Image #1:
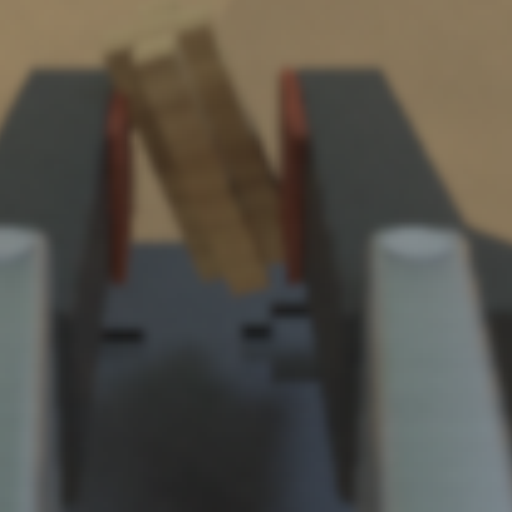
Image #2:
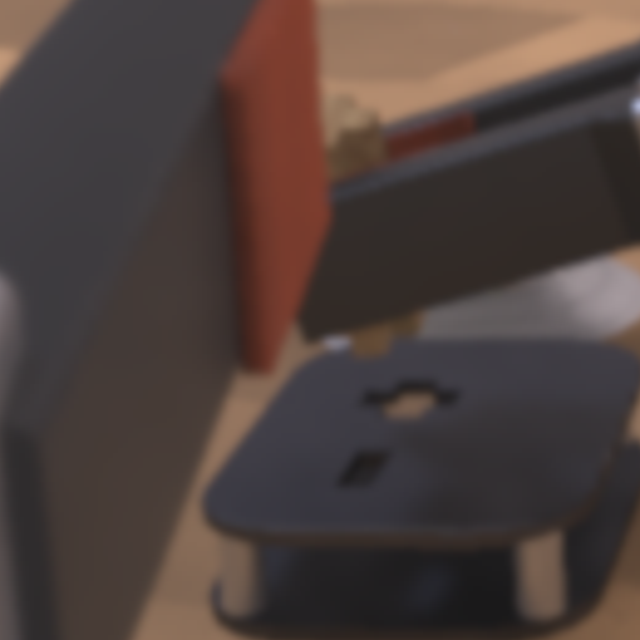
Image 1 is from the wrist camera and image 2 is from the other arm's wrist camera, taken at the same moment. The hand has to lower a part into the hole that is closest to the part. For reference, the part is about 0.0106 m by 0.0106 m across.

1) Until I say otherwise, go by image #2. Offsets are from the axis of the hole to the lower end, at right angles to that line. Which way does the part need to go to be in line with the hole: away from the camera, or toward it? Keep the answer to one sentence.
It needs to go away from the camera.
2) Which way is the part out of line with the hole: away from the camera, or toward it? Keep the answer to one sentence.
It is out of line toward the camera.
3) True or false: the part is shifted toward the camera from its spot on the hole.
True
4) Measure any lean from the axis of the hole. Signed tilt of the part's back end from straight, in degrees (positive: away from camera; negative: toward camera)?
-16°
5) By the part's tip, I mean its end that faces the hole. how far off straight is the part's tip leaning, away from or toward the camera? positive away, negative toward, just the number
+16°
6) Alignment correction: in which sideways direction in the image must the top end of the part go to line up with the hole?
Right
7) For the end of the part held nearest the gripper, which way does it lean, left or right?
left
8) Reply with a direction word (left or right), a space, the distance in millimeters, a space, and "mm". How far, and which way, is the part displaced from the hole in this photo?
left 2.9 mm
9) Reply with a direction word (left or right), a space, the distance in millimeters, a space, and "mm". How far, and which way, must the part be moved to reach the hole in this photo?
right 2.9 mm
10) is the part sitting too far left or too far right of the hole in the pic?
too far left
